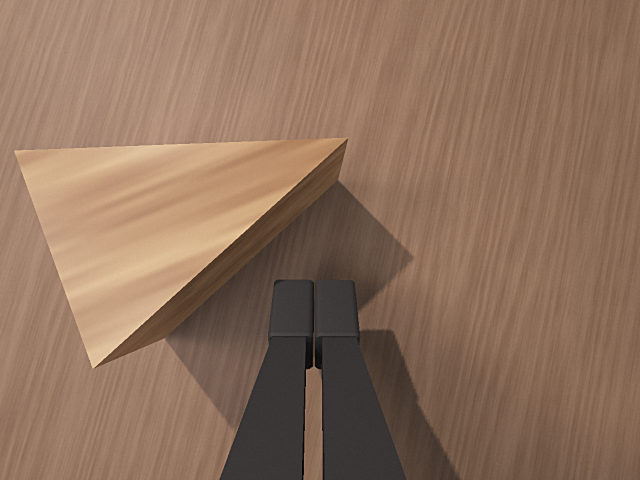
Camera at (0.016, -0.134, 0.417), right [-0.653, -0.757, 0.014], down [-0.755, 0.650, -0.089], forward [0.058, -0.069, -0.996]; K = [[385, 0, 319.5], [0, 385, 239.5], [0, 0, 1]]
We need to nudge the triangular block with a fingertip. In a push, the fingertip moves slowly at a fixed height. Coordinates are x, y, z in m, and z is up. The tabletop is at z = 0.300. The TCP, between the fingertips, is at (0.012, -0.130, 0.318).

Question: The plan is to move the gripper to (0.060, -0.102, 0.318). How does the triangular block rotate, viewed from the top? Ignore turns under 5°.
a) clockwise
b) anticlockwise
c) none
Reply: a
